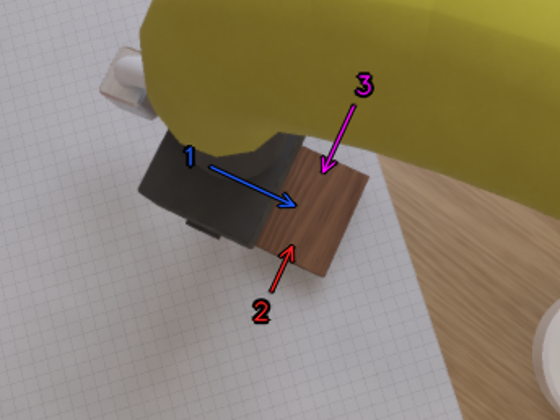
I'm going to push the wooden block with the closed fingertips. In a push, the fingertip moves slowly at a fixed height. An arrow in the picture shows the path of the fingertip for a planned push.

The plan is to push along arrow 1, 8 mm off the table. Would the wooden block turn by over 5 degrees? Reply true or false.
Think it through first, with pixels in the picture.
The push goes from (210, 166) to (293, 205).
In the picture, it goes mostly right.
The center of mass is at (309, 211).
The push's line passes through the center of mass.
Pushing right, through the center of mass, slides it with almost no turn.
Answer: false
